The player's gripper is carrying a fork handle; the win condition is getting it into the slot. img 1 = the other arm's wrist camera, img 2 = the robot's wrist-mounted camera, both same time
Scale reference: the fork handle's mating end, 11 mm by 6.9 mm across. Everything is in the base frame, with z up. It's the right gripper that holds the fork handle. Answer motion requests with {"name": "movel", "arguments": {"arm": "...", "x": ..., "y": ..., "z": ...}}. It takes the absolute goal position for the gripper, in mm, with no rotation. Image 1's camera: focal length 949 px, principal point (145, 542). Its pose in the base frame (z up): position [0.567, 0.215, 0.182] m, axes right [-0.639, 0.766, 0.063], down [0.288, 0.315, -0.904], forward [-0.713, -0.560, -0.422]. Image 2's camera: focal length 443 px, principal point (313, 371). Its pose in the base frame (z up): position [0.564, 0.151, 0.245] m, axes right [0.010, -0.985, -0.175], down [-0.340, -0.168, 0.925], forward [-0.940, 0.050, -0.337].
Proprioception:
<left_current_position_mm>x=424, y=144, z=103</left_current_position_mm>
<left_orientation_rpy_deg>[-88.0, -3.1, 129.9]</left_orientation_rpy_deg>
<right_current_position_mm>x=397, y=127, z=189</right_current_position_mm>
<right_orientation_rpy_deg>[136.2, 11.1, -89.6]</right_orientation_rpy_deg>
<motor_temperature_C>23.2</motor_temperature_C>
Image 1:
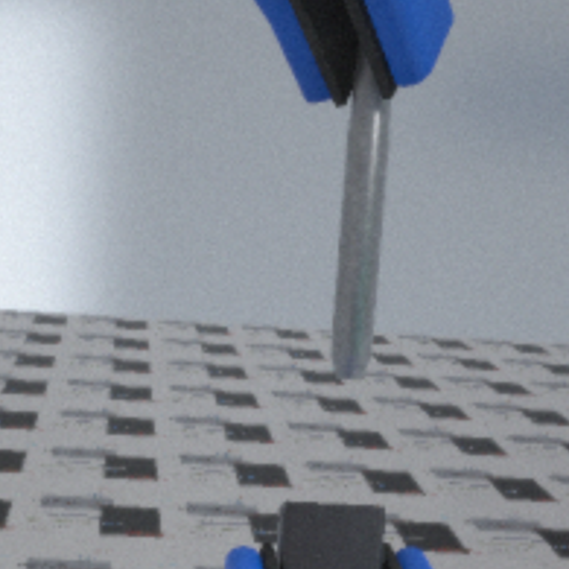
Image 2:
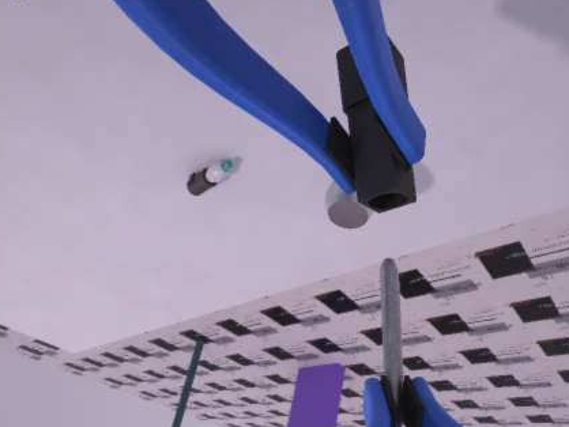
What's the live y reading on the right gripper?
127 mm
